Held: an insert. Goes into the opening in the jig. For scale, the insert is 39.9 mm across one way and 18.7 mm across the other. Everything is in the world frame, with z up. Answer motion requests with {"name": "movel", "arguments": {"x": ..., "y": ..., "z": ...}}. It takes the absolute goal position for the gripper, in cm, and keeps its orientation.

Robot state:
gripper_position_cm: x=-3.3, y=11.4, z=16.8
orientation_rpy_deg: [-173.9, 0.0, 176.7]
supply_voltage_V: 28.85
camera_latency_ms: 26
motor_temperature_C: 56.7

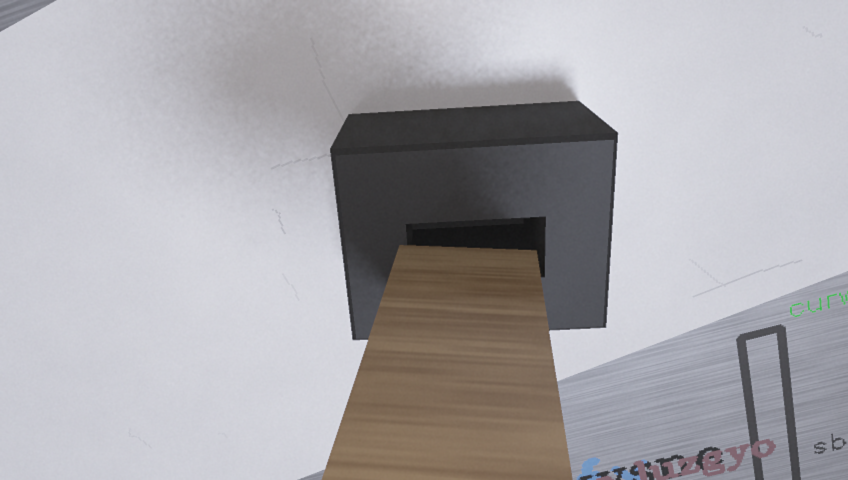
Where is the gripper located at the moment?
x=-3.3, y=11.4, z=16.8
